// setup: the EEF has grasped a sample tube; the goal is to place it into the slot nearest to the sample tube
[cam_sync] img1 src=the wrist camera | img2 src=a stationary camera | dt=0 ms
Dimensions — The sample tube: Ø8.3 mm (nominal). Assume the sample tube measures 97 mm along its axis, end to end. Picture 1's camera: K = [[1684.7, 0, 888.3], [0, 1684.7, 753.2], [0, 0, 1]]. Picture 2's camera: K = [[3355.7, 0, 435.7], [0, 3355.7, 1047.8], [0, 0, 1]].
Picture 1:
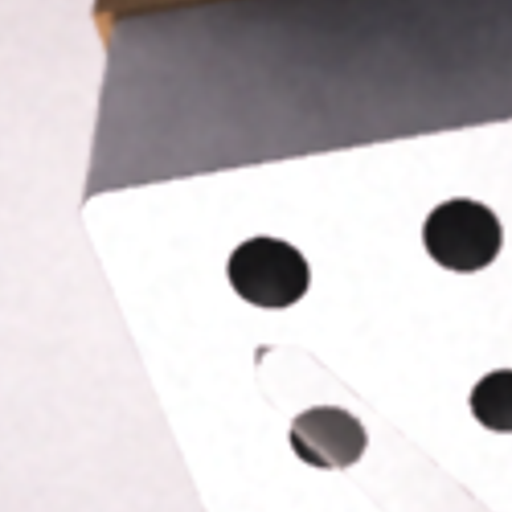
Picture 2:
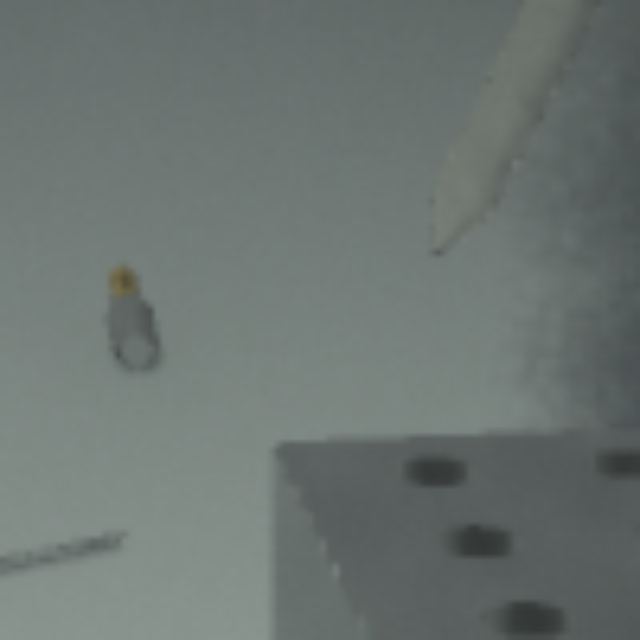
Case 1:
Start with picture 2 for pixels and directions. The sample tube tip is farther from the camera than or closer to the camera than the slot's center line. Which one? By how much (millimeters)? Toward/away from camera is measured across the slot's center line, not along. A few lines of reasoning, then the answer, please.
Picture 2: tip at x=435, y=252, slot at x=435, y=471
Picture 1: tip at x=260, y=350, slot at x=268, y=273
Let g be the gap along the axis, d the offset away from picture 2's camera, and s the offset to the right in picture 2
s ≈ -0.9 mm
In picture 2 it looks 28.3 mm out along the axis: 0.94 g + 0.34 d = 28.3
In picture 1 it looks 9.1 mm out along the axis: 0.43 g - 0.9 d - 0.06 s = 9.1
Solving: g = 28.8 mm, d = 3.7 mm
Final answer: 3.7 mm farther
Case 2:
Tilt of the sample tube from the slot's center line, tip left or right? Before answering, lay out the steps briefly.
Tip at x=435, y=252
30 mm back along its center line: x=543, y=43
If it were straight, that would be at x=443, y=17
The difference has a component of 101.3 px right
At about 7.9 px/mm, that's 101.3 / 7.9 = 12.8 mm
Its back end leans asin(12.8 / 30) = 25° that way, so its tip points left
Final answer: left
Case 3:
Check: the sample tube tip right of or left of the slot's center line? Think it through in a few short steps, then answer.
Tip at x=435, y=252, slot at x=435, y=471
Gap along the axis ≈ 28.7 mm
Pushed straight in, it lands at x=428, y=462
Its miss has a component of 7.0 px left
Scale that way ≈ 7.45 px/mm
Offset = 7.0 / 7.45 = 0.9 mm
Final answer: left
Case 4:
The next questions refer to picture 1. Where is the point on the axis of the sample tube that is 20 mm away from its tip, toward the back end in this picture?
x=339, y=423
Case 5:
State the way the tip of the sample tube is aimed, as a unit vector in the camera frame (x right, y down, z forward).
[-0.65, -0.54, 0.53]
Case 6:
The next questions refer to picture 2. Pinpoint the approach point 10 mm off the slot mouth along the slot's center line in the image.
x=437, y=399
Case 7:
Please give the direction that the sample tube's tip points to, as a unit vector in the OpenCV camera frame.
[-0.46, 0.78, 0.42]
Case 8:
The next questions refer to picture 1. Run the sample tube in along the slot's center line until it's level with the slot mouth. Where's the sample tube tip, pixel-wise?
x=258, y=247
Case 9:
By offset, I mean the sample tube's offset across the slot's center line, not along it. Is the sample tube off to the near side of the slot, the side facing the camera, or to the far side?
near
